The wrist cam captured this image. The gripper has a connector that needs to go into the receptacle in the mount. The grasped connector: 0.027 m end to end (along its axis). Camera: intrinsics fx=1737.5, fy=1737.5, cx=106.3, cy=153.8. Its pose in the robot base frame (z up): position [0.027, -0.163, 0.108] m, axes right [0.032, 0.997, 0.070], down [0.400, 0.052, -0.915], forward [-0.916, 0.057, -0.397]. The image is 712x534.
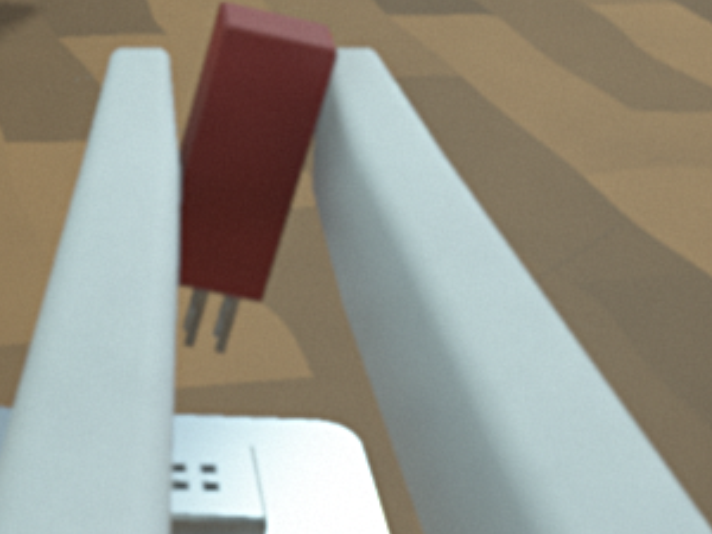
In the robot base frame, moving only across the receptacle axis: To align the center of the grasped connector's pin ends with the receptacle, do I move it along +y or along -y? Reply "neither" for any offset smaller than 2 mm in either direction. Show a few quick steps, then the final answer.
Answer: Move right ≈ 0.5 mm, along [0.13, 0.99, 0.00]
Move farther from the camera ≈ -0.9 mm, along [-0.99, 0.13, 0.00]
y: 0.5 × 0.99 + -0.9 × 0.13 = 0.4 mm
Final answer: neither
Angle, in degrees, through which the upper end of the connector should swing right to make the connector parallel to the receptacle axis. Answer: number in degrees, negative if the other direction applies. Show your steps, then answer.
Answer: Tip at [187, 336]
20 mm back along its center line: [253, 111]
If it were straight, that would be at [211, 106]
The difference has a component of 42.9 px right
At about 13.21 px/mm, that's 42.9 / 13.21 = 3.2 mm
Its upper end leans asin(3.2 / 20) = 9° that way, so its tip points left
Final answer: -9
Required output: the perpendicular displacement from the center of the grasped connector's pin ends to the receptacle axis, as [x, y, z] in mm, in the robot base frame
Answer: [0.9, 0.4, 0.0]
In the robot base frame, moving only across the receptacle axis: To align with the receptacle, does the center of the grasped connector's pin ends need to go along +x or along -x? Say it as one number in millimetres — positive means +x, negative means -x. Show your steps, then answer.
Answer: Move right ≈ 0.5 mm, along [0.13, 0.99, 0.00]
Move farther from the camera ≈ -0.9 mm, along [-0.99, 0.13, 0.00]
x: 0.5 × 0.13 + -0.9 × -0.99 = 1.0 mm
Final answer: 1.0
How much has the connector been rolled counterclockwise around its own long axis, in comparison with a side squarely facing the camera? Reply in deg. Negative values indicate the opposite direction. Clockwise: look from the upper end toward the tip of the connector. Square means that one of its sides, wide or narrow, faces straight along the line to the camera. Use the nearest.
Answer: 10
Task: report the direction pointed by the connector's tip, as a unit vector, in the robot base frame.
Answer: [0.00, -0.16, -0.99]
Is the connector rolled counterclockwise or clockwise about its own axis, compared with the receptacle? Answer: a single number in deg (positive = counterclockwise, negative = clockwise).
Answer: -2
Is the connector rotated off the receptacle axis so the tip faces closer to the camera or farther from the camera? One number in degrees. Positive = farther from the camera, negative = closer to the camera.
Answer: -1
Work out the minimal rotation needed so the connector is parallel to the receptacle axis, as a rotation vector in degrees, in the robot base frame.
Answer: [9, 0, 0]
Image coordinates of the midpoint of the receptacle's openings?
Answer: [179, 476]
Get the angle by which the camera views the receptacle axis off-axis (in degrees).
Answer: 56
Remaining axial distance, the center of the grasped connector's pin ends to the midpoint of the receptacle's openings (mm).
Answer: 12.7 mm
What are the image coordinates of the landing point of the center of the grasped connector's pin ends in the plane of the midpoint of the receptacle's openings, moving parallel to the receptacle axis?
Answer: [174, 469]
